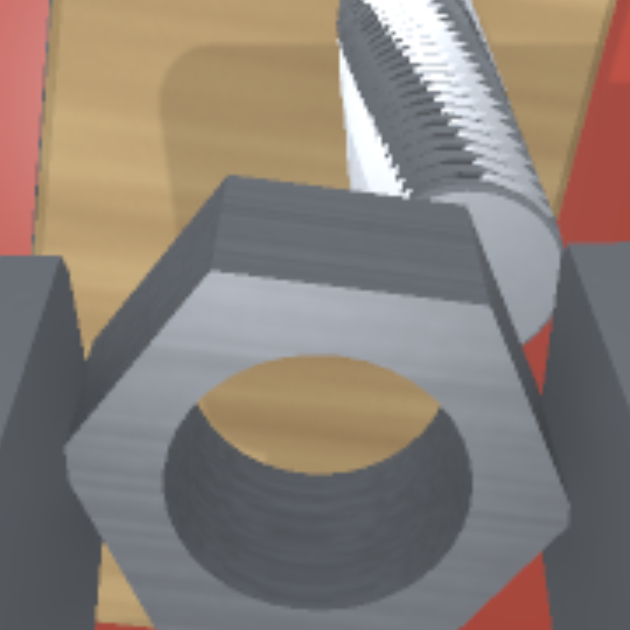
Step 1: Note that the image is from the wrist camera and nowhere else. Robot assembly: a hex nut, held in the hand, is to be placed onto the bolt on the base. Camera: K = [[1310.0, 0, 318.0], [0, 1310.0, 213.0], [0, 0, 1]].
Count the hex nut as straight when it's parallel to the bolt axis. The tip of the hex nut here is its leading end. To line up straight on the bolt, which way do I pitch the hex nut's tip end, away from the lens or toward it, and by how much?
Toward the lens, 2°
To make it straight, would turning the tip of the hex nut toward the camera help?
Yes
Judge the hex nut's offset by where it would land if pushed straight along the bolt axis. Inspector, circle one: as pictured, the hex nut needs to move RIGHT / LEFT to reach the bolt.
Right
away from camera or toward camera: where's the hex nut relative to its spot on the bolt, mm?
toward camera, 1 mm
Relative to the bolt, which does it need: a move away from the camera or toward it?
away
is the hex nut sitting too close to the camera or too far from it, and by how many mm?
too close to the camera, 1 mm
